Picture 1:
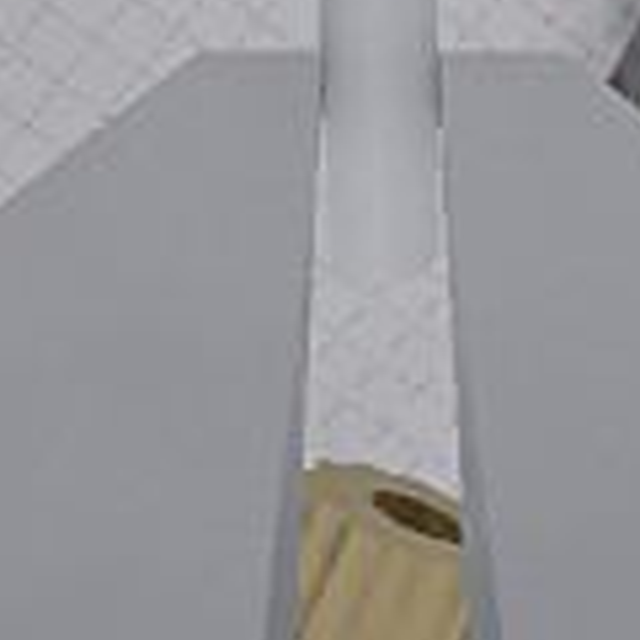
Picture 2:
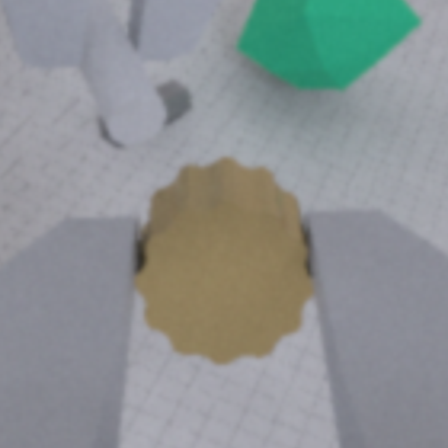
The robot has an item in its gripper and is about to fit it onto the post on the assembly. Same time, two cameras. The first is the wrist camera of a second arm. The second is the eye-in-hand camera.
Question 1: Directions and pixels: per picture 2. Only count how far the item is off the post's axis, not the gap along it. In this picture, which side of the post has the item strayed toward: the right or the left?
It has strayed toward the right.
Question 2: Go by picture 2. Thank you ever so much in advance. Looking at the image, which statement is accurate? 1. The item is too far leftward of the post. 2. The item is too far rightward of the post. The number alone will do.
2
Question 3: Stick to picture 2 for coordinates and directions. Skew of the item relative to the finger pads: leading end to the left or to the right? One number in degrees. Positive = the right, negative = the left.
0.0
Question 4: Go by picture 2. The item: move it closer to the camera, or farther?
Farther
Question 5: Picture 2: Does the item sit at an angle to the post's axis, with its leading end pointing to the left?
no
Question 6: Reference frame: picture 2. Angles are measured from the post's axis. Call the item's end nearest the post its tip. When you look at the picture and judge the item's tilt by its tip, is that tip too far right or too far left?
The tip is too far right.
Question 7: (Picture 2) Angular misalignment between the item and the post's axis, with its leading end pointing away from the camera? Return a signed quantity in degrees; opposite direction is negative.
32.8
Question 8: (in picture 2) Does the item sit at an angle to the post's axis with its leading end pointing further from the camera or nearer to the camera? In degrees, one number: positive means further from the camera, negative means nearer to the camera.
32.8
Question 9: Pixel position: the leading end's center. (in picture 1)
[419, 516]
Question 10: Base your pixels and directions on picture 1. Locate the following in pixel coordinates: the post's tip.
[384, 249]
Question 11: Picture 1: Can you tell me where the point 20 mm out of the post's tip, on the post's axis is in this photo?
[390, 457]
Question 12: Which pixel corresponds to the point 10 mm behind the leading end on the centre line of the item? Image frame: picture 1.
[369, 626]
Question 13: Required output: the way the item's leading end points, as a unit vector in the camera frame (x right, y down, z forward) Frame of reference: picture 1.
[0.39, -0.92, -0.03]
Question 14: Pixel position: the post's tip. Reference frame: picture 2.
[137, 121]
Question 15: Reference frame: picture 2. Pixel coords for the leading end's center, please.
[223, 234]
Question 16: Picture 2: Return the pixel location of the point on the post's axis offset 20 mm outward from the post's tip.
[191, 230]
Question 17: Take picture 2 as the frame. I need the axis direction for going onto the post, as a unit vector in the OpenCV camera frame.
[-0.37, -0.66, 0.65]
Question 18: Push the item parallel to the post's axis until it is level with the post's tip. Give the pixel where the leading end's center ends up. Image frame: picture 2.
[156, 103]
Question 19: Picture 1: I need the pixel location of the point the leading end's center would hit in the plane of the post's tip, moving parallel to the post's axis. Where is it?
[414, 272]
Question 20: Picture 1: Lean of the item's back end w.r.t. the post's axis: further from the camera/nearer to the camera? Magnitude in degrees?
nearer, 24.7°
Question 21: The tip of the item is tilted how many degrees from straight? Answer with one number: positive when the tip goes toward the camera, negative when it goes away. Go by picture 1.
-24.7°
